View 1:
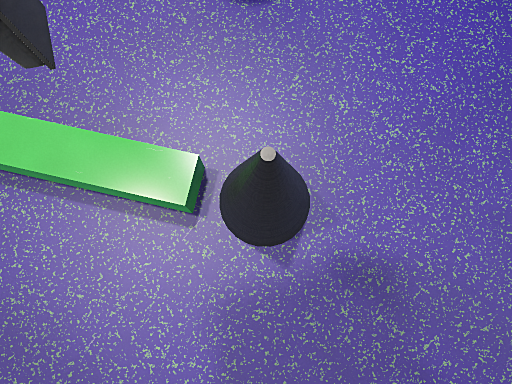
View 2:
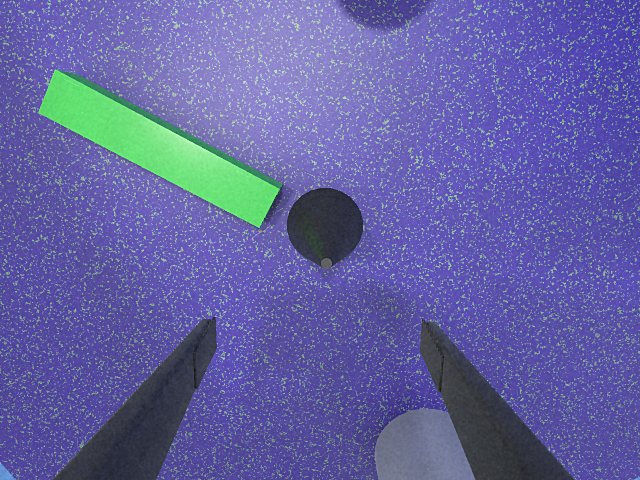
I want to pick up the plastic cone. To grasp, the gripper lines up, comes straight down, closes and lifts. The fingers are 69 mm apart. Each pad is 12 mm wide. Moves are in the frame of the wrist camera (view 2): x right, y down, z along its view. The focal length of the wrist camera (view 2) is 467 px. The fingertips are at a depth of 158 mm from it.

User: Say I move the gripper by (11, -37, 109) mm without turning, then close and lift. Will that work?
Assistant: No

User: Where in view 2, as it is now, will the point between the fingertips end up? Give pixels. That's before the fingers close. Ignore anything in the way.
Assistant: (338, 231)

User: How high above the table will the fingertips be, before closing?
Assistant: 73 mm

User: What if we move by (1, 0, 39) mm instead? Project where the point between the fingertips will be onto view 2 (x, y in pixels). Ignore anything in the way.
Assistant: (321, 315)

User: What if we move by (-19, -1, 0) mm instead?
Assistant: (261, 329)
